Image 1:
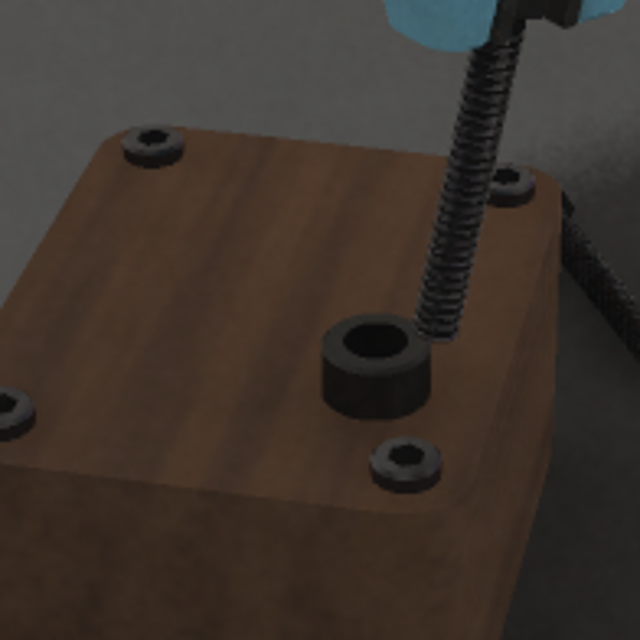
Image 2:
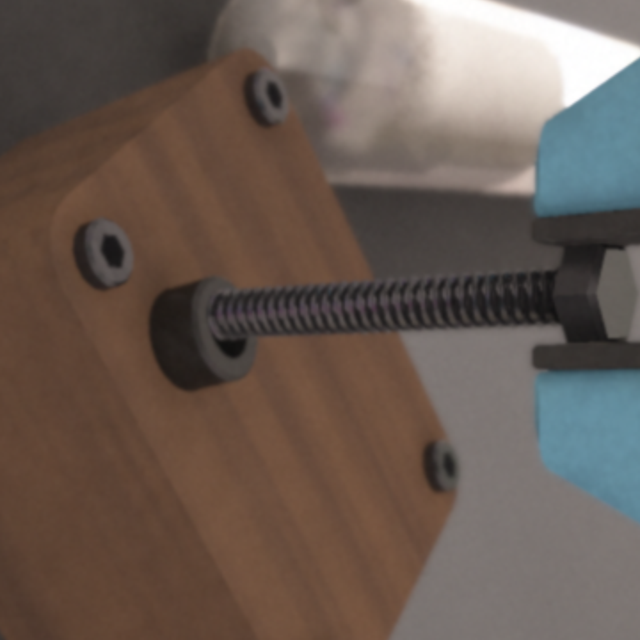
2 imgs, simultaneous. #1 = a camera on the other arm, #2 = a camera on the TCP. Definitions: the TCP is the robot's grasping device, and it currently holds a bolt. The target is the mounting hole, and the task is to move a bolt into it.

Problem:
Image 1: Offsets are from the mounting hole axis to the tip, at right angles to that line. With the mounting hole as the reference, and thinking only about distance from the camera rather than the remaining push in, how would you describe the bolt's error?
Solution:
Closer to the camera than the target
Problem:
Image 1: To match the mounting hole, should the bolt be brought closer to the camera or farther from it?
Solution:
Farther
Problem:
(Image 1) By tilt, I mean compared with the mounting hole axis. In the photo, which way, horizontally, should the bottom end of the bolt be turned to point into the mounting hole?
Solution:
Right
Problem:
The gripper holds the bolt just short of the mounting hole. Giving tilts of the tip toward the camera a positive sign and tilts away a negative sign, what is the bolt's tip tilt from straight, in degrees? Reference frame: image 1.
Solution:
+4.7°
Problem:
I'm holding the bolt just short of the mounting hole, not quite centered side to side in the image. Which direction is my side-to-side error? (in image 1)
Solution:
Rightward.
